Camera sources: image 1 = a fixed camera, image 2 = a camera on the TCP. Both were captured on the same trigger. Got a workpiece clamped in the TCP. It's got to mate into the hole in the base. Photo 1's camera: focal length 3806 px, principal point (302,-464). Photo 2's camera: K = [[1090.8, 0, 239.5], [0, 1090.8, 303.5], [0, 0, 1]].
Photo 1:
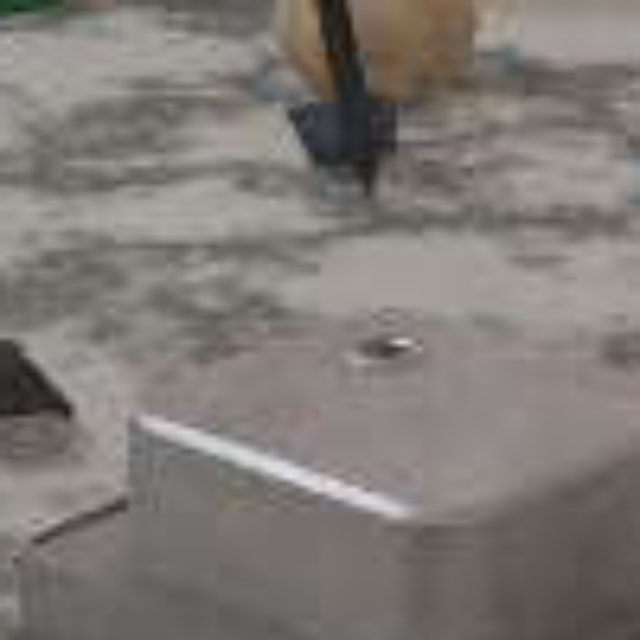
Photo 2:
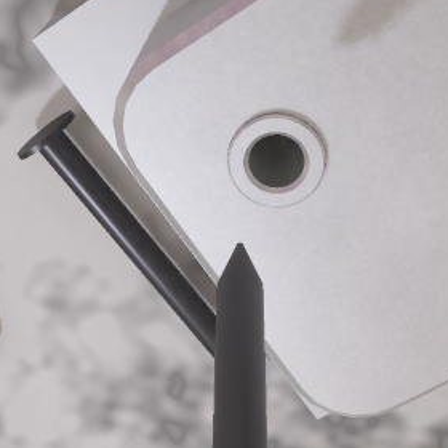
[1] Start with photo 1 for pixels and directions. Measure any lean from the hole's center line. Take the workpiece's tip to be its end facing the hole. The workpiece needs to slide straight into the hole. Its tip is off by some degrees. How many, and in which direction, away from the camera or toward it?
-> 7 degrees, away from the camera.
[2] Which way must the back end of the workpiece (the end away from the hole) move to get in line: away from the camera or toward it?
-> Away from the camera
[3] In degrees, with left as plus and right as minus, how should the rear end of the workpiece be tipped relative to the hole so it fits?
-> -11°
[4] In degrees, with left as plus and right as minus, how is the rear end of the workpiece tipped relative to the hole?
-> +11°
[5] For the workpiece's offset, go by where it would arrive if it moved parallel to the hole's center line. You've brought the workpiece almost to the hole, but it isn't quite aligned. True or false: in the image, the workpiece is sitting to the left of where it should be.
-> True
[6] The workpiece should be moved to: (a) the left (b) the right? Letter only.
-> b
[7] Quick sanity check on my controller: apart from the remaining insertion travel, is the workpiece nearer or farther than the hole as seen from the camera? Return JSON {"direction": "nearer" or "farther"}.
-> {"direction": "farther"}
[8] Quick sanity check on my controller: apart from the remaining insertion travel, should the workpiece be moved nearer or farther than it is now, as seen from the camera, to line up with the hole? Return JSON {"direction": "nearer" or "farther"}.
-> {"direction": "nearer"}
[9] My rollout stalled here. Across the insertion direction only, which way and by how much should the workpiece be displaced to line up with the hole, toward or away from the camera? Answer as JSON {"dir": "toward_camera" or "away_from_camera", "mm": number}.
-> {"dir": "toward_camera", "mm": 3}
